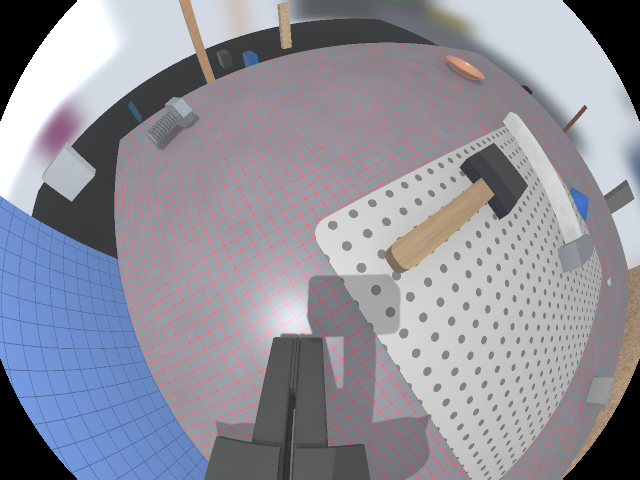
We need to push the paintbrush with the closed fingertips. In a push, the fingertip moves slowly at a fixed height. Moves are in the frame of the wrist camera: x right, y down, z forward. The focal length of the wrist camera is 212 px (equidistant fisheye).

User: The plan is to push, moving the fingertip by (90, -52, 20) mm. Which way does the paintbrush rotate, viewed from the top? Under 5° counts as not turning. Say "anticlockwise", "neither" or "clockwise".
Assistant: neither

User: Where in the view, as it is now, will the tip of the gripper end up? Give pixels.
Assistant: (442, 249)
